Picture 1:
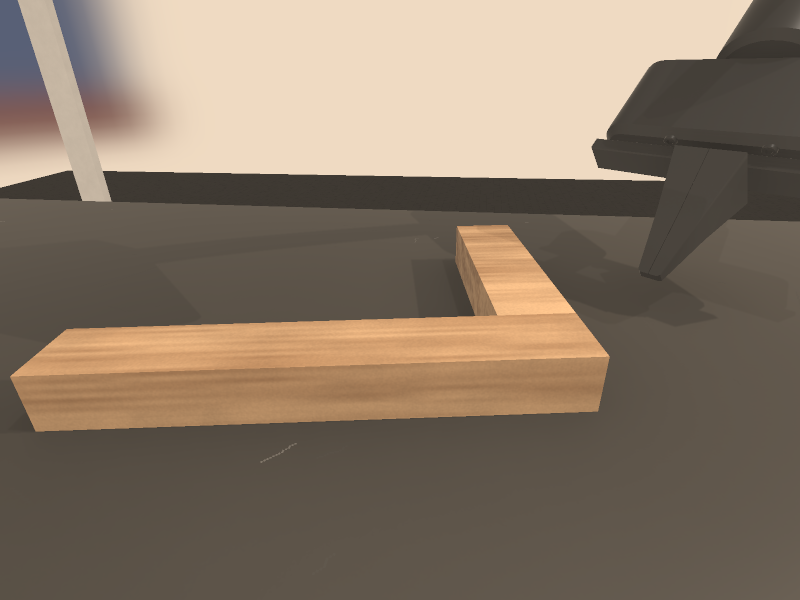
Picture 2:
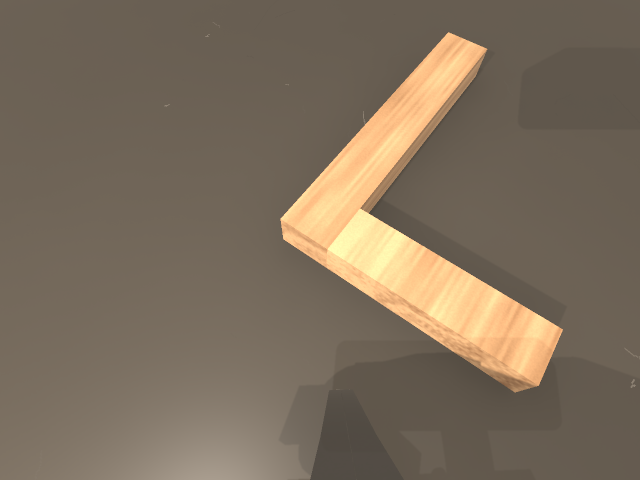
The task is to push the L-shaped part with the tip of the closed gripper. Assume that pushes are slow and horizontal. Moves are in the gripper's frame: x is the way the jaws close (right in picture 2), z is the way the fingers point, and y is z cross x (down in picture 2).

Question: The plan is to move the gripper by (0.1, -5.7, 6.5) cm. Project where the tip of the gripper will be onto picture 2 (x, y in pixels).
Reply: (330, 190)

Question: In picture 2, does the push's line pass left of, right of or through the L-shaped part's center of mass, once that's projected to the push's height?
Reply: Left of it

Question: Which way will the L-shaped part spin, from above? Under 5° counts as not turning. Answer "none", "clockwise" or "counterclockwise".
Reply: clockwise

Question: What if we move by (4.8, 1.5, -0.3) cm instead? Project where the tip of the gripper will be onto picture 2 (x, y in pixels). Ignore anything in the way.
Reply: (472, 426)
